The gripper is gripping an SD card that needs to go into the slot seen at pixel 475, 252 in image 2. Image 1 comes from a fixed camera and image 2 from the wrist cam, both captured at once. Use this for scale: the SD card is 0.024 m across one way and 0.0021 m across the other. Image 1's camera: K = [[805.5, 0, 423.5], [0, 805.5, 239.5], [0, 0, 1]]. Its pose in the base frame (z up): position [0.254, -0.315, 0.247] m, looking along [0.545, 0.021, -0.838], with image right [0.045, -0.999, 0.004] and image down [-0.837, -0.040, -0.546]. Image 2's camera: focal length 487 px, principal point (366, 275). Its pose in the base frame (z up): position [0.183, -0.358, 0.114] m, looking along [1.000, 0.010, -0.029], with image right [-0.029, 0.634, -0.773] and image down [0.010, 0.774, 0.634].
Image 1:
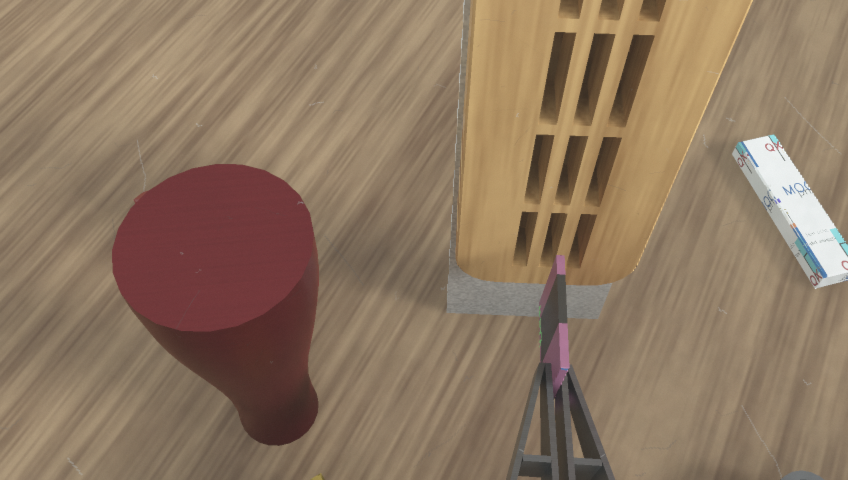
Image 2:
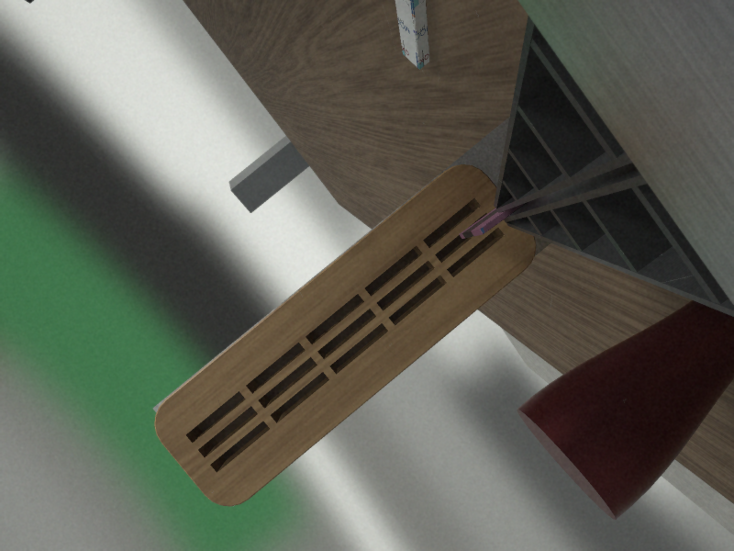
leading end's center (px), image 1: (551, 279)
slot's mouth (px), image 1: (524, 240)
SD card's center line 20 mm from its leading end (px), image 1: (553, 346)
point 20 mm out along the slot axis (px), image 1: (526, 308)
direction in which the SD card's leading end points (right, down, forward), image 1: [0.07, -0.81, 0.58]
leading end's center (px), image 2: (486, 217)
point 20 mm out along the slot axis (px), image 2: (490, 248)
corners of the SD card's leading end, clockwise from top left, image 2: (458, 234), (510, 197), (514, 201), (461, 238)
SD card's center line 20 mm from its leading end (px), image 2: (501, 212)
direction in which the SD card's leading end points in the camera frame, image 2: [-0.01, -0.03, 1.00]
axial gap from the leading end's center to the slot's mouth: 5.7 mm
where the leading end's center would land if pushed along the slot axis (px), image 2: (482, 219)
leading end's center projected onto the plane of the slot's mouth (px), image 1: (550, 261)
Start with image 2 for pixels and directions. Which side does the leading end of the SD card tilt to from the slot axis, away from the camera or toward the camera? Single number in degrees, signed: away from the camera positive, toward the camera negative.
2
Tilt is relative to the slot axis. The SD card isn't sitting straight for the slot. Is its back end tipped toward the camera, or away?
Toward
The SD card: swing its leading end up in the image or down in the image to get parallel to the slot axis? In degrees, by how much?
down, 2°
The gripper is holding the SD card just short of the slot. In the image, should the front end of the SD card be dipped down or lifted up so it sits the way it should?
down
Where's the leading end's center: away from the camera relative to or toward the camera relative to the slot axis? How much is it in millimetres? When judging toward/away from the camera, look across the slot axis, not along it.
away, 6.6 mm
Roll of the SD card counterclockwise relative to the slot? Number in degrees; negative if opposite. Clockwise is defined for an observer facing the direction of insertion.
-4
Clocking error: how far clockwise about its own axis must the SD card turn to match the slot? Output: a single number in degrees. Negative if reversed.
-4
